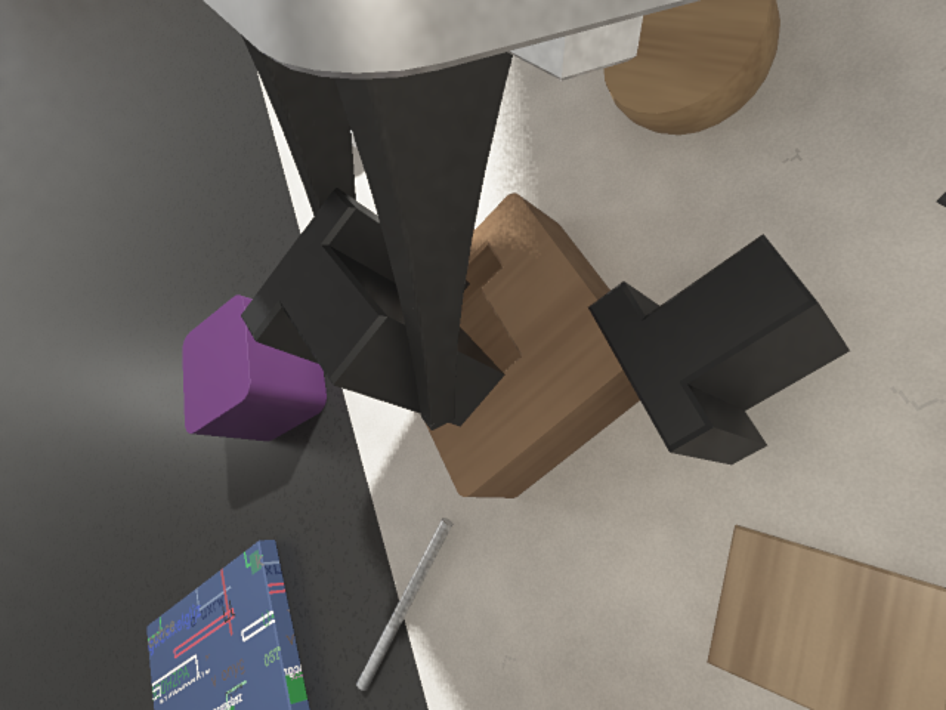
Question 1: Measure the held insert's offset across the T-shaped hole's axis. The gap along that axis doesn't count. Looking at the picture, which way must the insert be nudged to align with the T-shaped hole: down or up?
Up
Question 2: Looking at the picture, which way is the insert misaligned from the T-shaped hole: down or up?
Down
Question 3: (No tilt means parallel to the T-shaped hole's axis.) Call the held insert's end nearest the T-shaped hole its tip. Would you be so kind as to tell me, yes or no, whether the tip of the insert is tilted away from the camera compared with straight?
Yes
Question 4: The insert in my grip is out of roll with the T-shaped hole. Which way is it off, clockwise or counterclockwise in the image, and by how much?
Counterclockwise, by 12°.
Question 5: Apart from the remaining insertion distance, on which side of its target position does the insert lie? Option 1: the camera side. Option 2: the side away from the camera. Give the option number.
1
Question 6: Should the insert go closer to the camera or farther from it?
Farther
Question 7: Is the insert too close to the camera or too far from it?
Too close
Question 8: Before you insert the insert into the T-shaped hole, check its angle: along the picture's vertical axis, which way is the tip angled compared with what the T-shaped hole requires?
Down
